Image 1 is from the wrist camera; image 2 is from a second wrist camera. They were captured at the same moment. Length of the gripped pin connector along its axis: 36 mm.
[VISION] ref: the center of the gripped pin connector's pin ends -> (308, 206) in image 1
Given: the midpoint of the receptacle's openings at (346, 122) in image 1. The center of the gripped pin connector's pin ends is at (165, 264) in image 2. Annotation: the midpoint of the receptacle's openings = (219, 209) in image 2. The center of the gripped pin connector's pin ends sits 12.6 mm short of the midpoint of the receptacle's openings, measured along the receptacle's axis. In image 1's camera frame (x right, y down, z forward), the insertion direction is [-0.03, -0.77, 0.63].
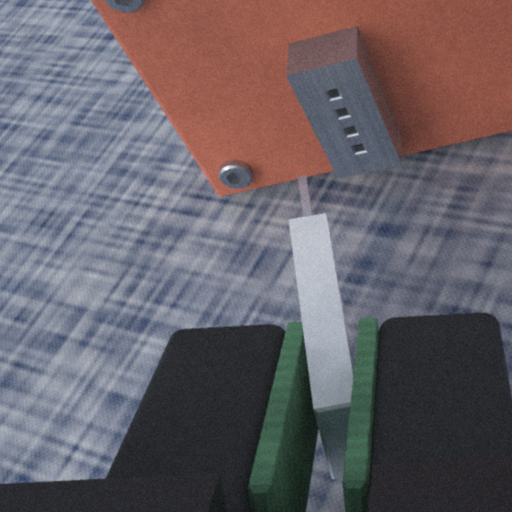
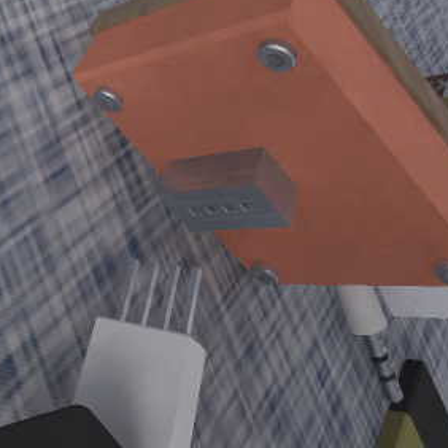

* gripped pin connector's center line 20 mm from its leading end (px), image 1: (326, 327)
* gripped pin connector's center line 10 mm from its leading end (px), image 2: (147, 344)
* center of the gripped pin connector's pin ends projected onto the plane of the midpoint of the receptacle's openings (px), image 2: (190, 186)
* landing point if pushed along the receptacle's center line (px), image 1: (311, 140)
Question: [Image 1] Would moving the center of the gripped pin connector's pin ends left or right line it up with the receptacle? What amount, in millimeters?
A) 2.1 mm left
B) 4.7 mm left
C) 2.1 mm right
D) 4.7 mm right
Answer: D
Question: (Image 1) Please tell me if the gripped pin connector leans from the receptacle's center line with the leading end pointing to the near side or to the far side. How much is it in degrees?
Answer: 2° to the far side
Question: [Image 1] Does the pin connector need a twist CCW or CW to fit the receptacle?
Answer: It needs a 13° twist CCW.
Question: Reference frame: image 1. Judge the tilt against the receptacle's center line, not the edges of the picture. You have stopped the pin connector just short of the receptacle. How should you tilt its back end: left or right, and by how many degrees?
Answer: Left, 8°
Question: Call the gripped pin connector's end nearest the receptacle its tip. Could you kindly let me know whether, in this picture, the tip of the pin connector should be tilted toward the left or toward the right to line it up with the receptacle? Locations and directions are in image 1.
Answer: The tip should be tilted toward the right.
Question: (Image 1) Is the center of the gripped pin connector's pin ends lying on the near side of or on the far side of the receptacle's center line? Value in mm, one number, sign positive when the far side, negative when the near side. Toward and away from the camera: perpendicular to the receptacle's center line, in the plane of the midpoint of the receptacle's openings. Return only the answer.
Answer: 3.6
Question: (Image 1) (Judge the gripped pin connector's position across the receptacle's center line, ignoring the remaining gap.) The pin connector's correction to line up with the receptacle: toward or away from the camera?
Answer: Toward
